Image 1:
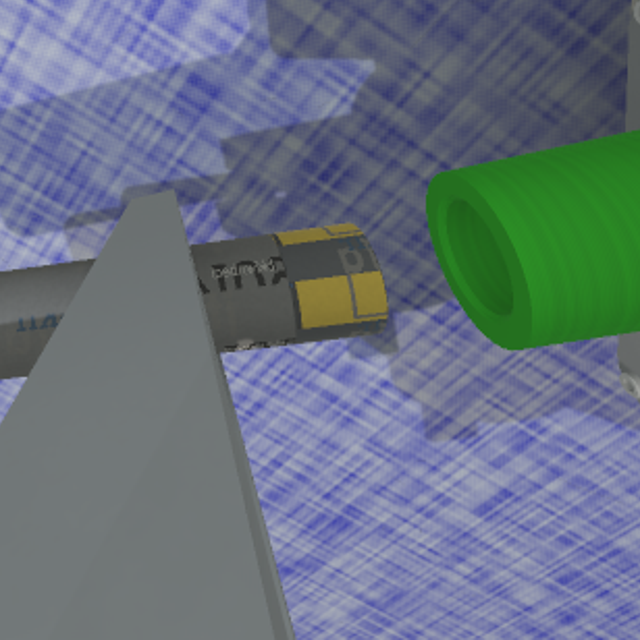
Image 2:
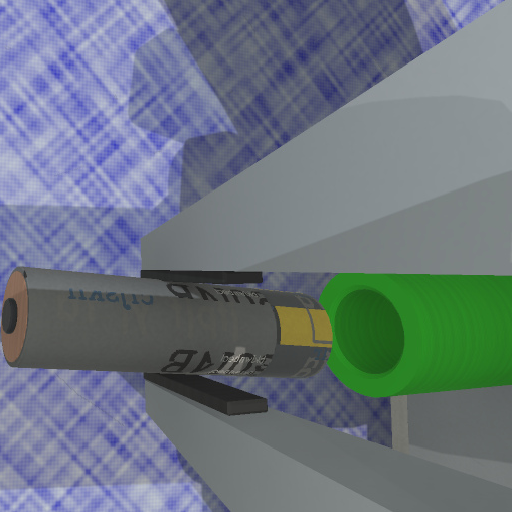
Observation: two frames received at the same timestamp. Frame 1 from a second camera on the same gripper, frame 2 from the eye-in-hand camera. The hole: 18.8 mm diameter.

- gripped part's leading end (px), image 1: [363, 276]
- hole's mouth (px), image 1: [470, 257]
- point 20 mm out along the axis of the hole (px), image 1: [343, 280]
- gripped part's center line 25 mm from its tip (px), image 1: [215, 296]
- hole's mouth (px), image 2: [363, 331]
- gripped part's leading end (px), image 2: [299, 335]
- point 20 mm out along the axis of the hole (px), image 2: [286, 336]
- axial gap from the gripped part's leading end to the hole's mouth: 1.7 cm
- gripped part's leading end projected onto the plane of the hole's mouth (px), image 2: [362, 331]
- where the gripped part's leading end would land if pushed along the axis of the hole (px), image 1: [470, 256]

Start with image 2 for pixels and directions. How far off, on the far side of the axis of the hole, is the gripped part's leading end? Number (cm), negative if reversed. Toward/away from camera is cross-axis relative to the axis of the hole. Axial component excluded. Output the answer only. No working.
0.0

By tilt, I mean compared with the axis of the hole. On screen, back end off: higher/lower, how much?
Higher, 6°

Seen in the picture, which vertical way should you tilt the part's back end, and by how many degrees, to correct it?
Down, 6°

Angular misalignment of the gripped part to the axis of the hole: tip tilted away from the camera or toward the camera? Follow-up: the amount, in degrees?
away, 4 deg

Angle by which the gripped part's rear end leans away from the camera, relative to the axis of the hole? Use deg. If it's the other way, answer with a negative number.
-4

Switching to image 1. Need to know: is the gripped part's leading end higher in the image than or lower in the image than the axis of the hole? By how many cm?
0.0 cm

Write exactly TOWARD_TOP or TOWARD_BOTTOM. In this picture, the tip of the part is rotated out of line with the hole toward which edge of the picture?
TOWARD_BOTTOM
